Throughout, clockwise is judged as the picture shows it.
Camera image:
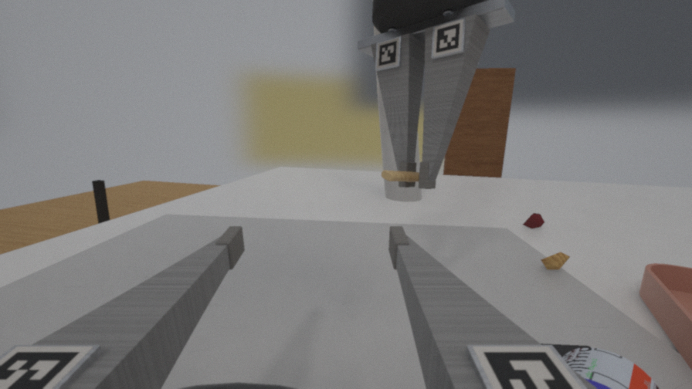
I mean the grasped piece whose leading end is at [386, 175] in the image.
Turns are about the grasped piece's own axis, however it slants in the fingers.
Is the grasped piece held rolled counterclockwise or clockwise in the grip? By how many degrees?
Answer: clockwise, 19.0 degrees
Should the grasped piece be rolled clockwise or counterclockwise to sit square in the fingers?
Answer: counterclockwise
